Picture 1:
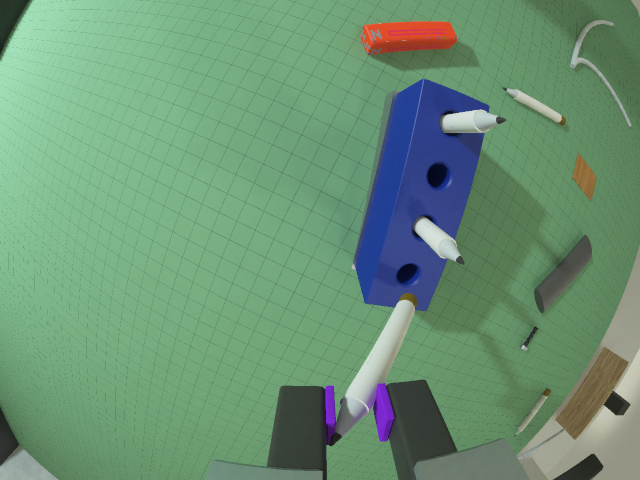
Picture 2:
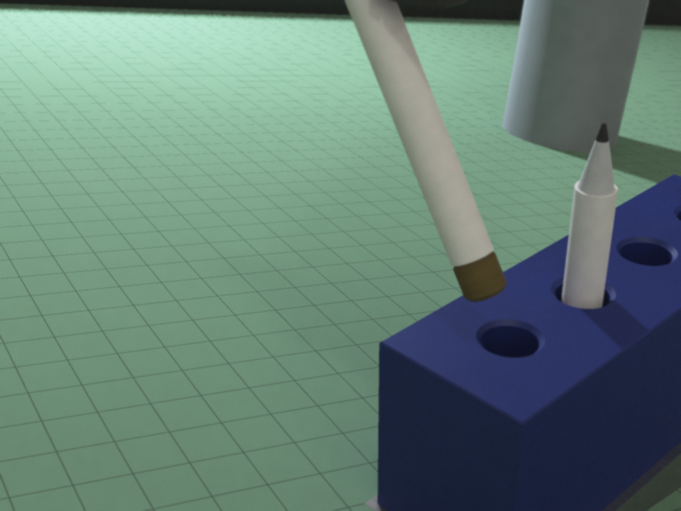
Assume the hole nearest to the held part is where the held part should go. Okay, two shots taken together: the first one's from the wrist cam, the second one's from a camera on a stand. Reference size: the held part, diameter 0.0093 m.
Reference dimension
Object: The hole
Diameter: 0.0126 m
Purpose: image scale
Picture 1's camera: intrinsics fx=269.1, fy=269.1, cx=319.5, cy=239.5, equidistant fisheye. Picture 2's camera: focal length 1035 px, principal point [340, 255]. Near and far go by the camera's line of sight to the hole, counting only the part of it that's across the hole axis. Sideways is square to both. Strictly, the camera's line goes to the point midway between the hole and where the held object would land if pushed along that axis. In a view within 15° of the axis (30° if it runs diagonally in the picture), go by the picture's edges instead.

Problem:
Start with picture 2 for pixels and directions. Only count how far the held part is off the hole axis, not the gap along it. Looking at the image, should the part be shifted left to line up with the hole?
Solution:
No

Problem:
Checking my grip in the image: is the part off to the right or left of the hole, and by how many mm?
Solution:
Left, 5.5 mm

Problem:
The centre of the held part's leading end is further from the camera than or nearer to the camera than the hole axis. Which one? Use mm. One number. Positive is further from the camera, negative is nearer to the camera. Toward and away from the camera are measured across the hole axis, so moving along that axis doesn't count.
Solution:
-5.0

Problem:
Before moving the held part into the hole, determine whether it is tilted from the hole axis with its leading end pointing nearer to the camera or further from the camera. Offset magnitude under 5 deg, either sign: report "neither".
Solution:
Nearer

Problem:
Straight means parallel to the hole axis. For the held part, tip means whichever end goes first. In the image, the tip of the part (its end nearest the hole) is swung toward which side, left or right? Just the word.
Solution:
right

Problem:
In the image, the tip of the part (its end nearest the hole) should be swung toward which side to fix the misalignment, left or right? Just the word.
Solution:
left
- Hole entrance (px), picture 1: [408, 275]
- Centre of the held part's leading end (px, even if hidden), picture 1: [409, 300]
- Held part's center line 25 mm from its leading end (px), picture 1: [396, 327]
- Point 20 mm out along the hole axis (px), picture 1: [420, 295]
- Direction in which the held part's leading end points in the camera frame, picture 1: [0.49, -0.27, 0.83]
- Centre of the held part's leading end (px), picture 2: [487, 294]
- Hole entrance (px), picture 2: [510, 337]
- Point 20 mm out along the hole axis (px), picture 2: [517, 257]
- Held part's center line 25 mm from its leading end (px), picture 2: [442, 182]
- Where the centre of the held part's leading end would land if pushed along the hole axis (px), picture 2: [483, 348]
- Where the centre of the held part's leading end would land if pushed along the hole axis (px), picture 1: [402, 286]

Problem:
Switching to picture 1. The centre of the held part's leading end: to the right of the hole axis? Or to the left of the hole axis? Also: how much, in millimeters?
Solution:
Left, 6.2 mm

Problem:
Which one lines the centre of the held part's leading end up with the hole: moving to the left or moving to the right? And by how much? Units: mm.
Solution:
Right, 6.2 mm
